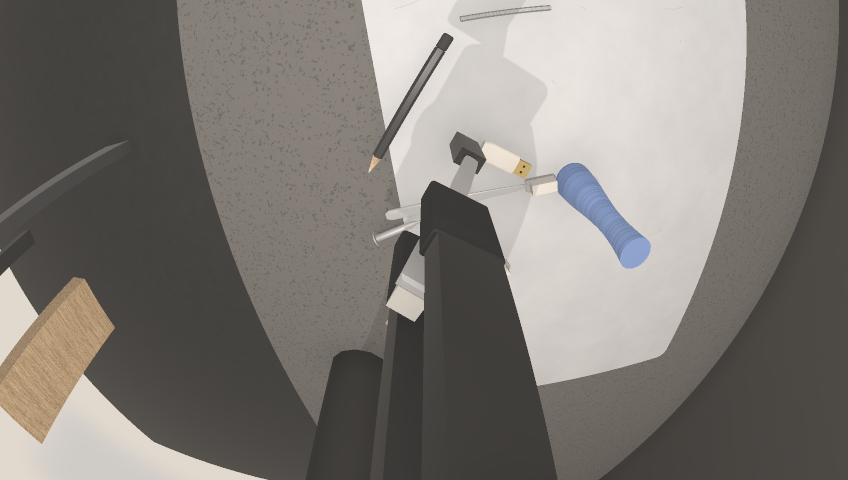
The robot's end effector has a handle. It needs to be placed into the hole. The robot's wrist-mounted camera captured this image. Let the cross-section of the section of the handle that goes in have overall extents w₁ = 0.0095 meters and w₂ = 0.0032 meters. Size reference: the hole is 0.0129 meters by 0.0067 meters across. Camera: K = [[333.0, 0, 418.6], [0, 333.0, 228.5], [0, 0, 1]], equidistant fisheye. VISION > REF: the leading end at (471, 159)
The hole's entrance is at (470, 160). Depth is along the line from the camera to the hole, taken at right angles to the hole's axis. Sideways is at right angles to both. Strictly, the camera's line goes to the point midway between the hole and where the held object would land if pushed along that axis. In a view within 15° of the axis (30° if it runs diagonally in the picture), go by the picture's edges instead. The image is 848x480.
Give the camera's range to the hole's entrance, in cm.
21.6 cm
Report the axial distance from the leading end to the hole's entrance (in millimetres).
2.6 mm
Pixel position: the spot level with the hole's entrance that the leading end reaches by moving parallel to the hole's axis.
(471, 157)
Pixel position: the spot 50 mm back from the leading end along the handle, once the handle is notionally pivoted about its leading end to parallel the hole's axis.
(484, 192)
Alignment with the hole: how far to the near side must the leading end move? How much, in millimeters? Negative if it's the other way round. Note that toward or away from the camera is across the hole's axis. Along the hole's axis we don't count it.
-1.7
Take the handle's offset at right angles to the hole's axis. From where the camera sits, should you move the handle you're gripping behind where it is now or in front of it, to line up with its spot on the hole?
Behind
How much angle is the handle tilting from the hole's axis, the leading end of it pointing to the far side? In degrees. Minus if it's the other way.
10
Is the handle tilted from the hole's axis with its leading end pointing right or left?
Right
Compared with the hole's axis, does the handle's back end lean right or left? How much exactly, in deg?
Left, 10°
